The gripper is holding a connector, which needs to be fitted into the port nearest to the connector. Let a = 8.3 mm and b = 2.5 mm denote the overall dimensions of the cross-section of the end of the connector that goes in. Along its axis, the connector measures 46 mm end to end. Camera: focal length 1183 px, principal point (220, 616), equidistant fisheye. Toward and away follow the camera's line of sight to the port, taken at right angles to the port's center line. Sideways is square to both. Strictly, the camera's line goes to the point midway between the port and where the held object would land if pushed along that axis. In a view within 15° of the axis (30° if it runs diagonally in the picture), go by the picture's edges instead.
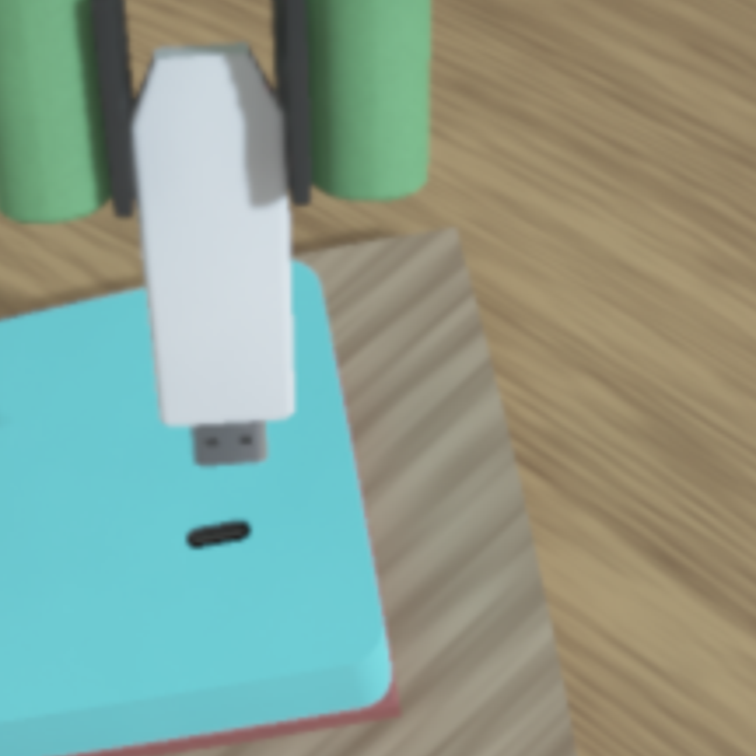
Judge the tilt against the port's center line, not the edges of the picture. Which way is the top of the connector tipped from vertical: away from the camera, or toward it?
away
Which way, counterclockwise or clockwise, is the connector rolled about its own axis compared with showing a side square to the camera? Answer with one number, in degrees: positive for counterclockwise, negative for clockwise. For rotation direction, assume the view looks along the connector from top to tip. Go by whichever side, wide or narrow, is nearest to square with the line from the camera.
0
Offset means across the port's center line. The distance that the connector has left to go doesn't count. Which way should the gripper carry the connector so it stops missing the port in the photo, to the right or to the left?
It should carry it to the left.
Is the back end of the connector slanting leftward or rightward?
It slants rightward.
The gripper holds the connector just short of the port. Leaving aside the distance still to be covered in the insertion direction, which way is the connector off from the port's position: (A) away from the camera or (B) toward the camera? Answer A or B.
B
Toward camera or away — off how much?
4 mm toward the camera.
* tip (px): (230, 460)
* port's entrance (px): (218, 534)
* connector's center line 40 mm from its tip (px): (205, 107)
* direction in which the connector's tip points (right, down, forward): [0.06, 0.74, 0.67]
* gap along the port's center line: 28 mm
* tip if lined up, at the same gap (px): (174, 453)
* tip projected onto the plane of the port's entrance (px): (264, 540)
